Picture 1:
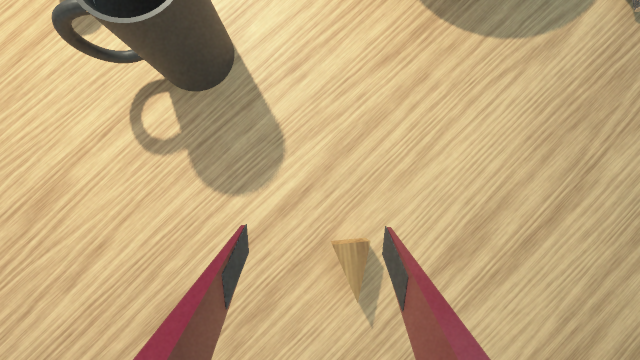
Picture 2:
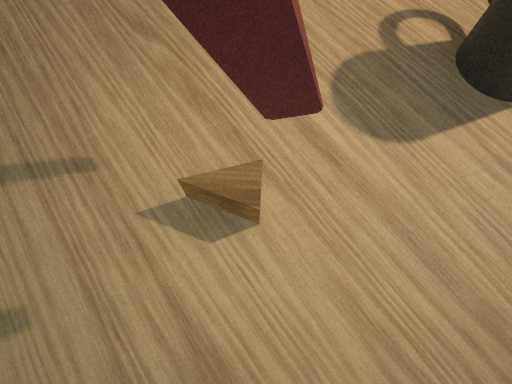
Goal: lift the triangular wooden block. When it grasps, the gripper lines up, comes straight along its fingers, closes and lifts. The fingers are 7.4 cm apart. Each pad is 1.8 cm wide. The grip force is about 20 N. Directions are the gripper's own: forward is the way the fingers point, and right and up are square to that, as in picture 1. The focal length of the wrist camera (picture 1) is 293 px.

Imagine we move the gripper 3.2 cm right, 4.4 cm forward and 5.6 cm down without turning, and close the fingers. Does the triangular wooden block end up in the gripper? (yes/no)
no
